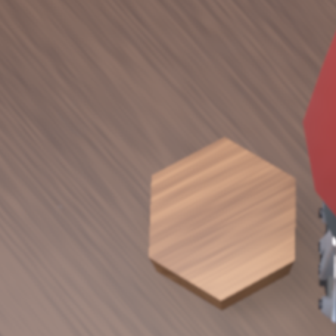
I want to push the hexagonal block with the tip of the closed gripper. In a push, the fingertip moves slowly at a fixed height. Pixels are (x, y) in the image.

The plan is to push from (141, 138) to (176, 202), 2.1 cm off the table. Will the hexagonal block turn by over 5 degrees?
Yes
